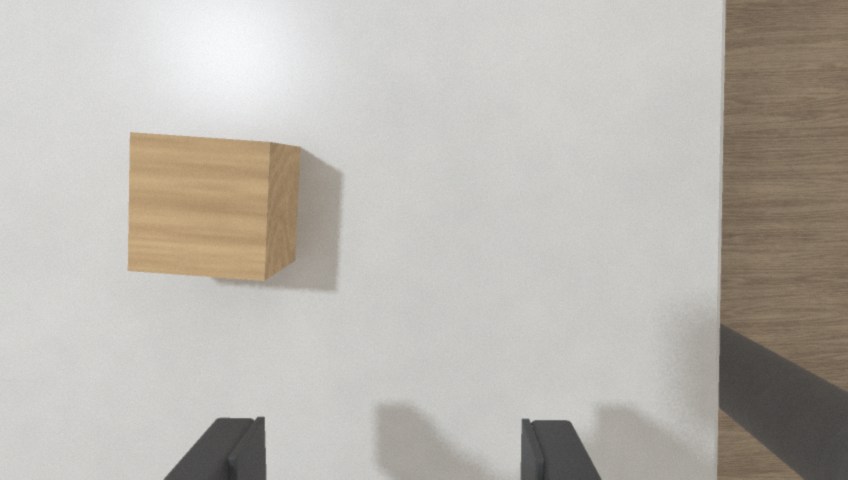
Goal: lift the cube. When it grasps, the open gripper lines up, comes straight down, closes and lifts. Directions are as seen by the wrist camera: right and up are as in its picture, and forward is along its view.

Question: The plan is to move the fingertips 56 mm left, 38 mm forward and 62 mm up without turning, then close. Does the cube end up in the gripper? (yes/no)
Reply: yes

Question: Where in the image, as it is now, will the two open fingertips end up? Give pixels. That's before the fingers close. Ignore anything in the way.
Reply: (110, 208) and (310, 208)

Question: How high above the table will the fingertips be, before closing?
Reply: 33 mm

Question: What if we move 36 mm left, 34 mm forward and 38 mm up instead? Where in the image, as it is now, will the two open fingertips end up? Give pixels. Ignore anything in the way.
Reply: (171, 288) and (376, 289)

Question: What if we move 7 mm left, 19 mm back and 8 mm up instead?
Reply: (211, 454) and (502, 457)

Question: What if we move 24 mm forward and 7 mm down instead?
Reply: (288, 454) and (507, 456)

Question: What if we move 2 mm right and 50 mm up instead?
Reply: (276, 249) and (530, 249)

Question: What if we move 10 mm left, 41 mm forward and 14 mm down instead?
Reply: (266, 458) and (464, 460)

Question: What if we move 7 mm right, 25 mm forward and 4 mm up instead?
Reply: (315, 413) and (533, 415)
